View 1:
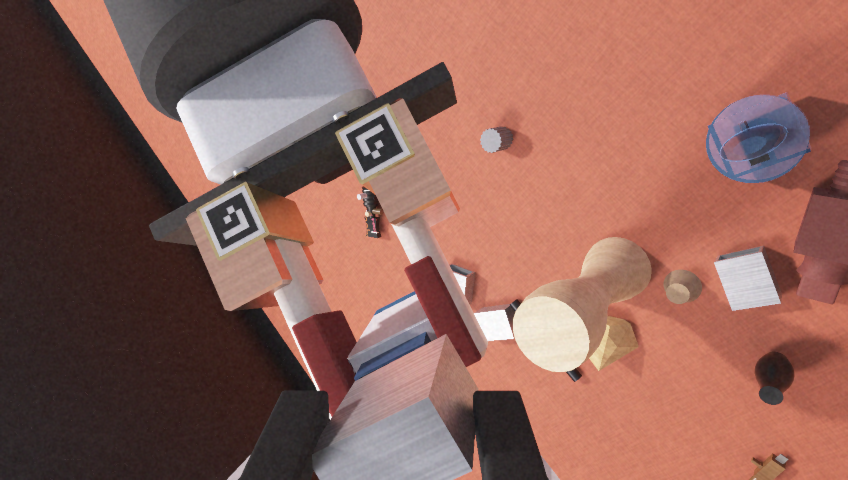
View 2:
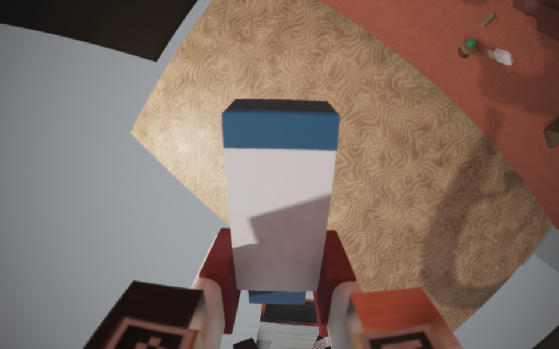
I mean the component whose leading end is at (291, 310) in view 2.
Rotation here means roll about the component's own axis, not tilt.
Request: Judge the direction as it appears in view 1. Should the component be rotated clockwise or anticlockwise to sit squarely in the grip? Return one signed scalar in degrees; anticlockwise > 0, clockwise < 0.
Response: -30
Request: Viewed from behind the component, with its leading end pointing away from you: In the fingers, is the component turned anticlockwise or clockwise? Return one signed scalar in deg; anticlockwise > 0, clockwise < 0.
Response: +30
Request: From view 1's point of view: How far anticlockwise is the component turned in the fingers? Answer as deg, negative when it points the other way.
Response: +30
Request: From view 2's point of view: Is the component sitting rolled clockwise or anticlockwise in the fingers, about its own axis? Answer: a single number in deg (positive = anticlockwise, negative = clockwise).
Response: -30
